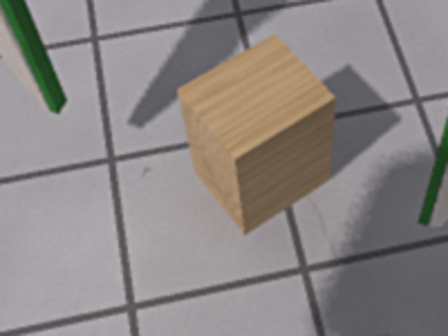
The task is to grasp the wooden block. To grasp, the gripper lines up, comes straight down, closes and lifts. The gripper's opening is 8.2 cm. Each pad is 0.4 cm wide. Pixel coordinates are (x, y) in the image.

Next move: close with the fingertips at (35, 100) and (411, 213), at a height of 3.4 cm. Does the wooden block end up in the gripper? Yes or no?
No
